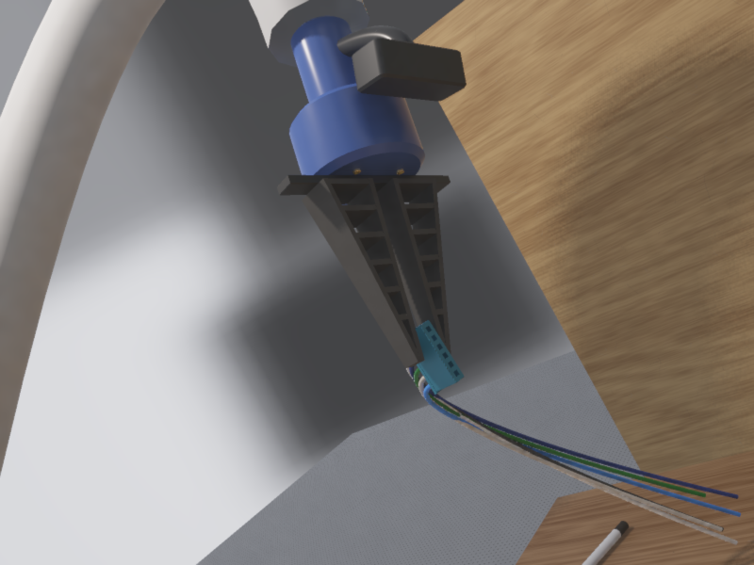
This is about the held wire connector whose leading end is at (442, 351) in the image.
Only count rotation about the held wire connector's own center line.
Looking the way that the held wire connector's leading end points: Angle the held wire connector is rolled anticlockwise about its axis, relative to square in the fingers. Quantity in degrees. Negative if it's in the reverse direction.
-18
